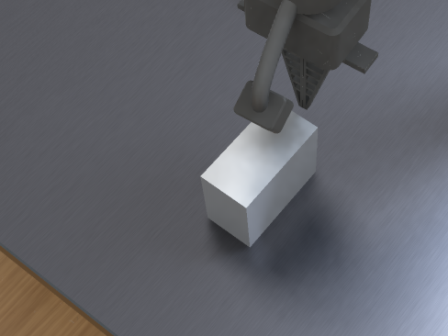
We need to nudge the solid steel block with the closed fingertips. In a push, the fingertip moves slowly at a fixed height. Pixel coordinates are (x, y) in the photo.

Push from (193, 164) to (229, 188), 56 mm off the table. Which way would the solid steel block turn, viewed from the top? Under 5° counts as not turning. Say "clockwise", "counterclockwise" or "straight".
counterclockwise
